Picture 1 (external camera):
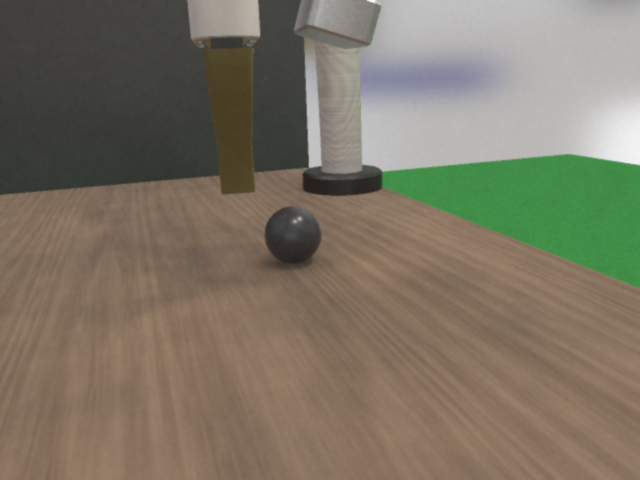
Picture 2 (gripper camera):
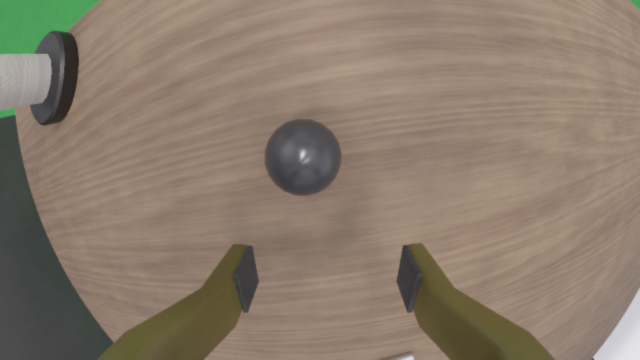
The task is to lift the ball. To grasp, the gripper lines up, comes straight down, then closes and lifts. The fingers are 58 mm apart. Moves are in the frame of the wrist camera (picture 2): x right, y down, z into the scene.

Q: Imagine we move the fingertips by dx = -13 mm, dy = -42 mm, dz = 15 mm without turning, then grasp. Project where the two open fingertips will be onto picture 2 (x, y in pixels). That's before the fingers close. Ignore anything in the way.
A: [234, 163] and [361, 161]

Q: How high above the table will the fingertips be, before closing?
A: 33 mm

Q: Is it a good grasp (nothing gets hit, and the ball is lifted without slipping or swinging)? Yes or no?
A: No

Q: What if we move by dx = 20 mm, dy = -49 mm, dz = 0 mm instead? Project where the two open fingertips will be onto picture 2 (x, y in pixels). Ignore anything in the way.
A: [305, 141] and [446, 143]

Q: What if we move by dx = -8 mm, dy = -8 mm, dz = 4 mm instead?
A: [238, 240] and [377, 242]

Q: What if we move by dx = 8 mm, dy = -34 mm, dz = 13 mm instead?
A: [278, 180] and [409, 179]
